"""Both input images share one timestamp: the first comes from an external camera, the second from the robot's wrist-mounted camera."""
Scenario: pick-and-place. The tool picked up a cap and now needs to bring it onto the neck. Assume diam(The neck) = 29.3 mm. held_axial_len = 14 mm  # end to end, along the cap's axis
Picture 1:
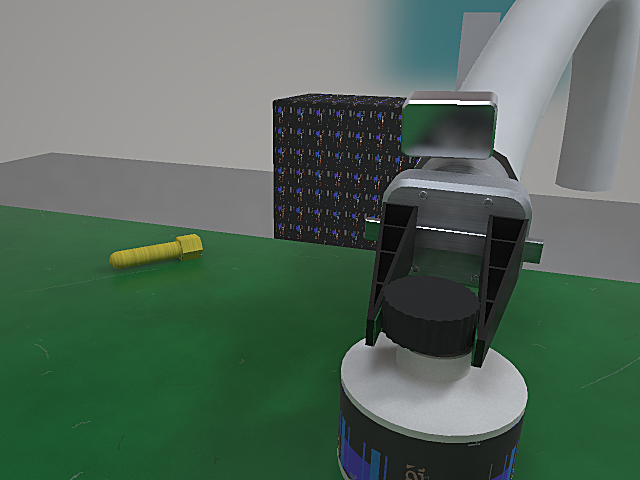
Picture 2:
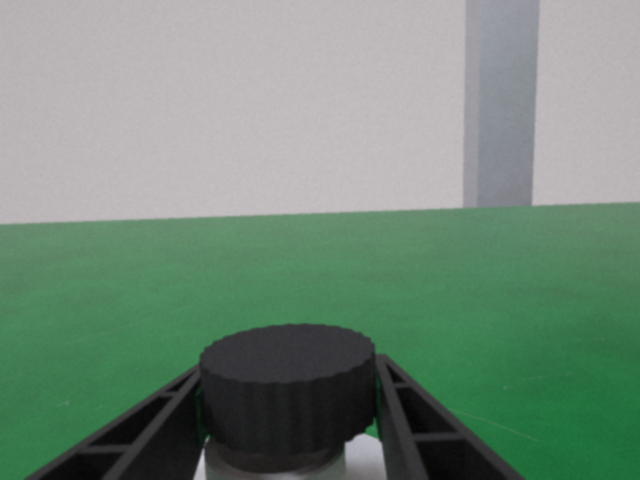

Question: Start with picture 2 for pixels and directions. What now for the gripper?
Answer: Tilt the cap's top 3 deg toward the camera, pivoting on its lower end. Move the cap 0.0037 m left and 0.0020 m toward the camera. Then guide it straight on.
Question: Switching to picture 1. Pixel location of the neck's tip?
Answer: (435, 337)
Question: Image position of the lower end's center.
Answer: (427, 327)
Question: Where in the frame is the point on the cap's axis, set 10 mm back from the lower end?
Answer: (429, 305)
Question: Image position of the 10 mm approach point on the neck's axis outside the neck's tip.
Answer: (438, 315)
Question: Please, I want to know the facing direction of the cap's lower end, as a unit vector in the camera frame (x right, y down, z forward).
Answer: [-0.02, 0.92, 0.39]
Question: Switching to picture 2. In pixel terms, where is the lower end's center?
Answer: (291, 412)
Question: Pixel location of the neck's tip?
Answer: (274, 440)
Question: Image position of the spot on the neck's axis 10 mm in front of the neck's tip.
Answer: (272, 395)
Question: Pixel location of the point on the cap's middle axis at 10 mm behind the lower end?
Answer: (288, 366)
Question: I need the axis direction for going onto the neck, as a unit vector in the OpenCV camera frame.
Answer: [0.03, 0.98, 0.20]
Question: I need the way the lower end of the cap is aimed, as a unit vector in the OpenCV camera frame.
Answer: [0.05, 0.99, 0.15]
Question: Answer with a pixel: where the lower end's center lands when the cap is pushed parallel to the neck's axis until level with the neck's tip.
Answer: (292, 434)
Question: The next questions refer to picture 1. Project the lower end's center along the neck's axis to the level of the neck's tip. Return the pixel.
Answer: (425, 339)
